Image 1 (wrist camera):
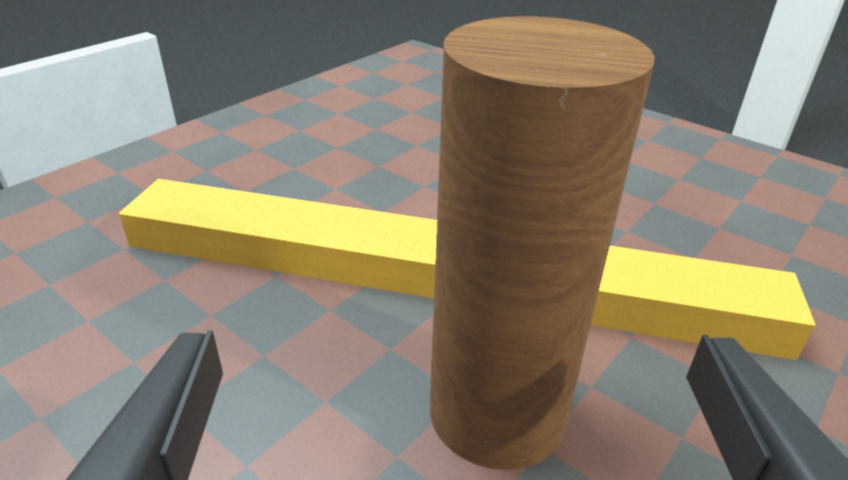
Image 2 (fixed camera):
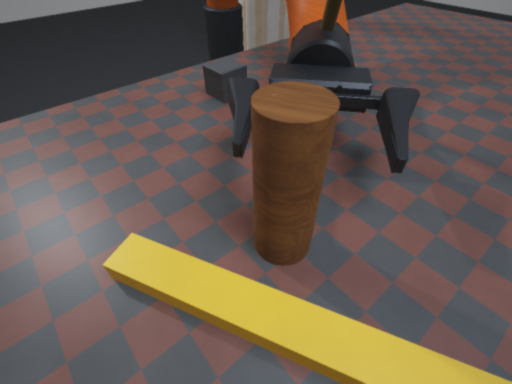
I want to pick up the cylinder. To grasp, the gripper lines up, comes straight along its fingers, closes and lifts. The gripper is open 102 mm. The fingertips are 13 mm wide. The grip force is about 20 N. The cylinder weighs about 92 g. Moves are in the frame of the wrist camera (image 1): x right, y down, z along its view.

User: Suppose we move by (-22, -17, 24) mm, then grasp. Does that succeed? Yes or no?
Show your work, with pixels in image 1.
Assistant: Open fingertips: (161, 267) and (566, 272)
Their height above the table: 56 mm
Way in: a finger hits the cylinder at (575, 331).
Answer: No

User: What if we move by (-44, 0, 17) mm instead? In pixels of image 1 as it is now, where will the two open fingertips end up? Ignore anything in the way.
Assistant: (57, 339) and (481, 342)

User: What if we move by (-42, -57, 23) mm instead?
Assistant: (82, 108) and (489, 114)

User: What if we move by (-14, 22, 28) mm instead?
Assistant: (199, 416) and (593, 418)

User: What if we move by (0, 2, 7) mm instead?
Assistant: (229, 355) and (679, 358)

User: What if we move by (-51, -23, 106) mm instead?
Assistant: (174, 242) and (441, 245)

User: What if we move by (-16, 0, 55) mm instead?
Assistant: (225, 318) and (562, 322)
